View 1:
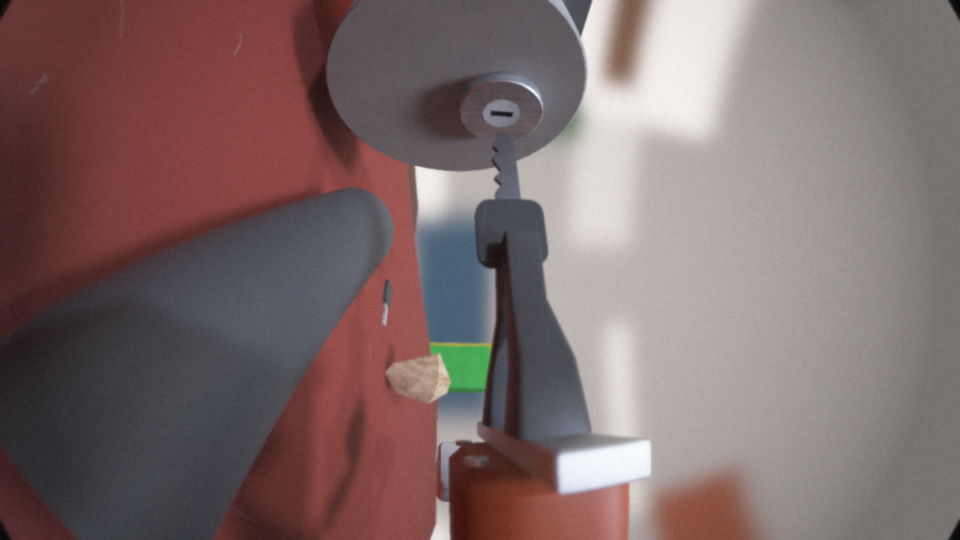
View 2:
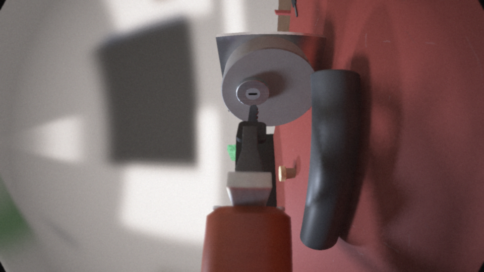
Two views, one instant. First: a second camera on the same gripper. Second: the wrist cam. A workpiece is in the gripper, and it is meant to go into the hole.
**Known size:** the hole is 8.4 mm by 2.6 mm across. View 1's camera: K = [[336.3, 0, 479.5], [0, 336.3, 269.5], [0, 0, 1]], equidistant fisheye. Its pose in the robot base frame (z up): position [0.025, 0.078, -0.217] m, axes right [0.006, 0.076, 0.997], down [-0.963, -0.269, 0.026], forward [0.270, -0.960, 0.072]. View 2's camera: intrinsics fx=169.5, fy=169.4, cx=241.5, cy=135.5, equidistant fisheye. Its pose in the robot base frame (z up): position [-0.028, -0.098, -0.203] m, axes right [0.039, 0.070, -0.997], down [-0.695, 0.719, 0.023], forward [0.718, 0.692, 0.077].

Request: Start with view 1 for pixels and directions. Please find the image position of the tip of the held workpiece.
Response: (500, 134)

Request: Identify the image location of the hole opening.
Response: (501, 113)

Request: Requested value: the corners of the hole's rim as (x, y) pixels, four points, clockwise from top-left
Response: (490, 110), (513, 112), (512, 117), (490, 115)

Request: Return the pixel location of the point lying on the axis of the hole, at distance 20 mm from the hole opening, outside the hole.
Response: (504, 151)

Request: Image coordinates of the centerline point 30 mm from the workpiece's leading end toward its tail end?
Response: (509, 213)

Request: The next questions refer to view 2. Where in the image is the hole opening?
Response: (252, 94)

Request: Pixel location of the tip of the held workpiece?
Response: (254, 105)

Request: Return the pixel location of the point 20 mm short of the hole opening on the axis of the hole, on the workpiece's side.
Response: (253, 107)

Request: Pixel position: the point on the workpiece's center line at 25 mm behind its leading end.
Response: (252, 122)

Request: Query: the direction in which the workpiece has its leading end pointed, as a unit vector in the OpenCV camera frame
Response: [0.11, -0.67, 0.74]

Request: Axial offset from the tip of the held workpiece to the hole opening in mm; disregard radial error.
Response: 14.1 mm

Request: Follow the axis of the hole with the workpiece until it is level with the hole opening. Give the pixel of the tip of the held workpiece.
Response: (254, 96)

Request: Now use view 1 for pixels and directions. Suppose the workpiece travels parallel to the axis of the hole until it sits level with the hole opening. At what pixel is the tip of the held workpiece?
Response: (499, 108)

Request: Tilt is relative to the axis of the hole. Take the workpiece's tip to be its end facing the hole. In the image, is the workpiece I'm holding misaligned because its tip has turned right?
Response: No

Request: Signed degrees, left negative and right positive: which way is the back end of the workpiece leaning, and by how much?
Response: +2°

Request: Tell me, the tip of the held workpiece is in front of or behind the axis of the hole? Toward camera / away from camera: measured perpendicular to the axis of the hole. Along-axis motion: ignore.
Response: in front

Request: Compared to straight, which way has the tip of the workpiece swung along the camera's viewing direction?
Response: Toward the camera

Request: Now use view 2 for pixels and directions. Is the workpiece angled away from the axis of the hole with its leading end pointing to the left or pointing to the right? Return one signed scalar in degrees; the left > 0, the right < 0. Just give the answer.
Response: -4

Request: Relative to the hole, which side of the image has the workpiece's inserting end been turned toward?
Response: Right

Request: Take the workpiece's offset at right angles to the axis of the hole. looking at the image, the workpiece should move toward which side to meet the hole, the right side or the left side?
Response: the left side
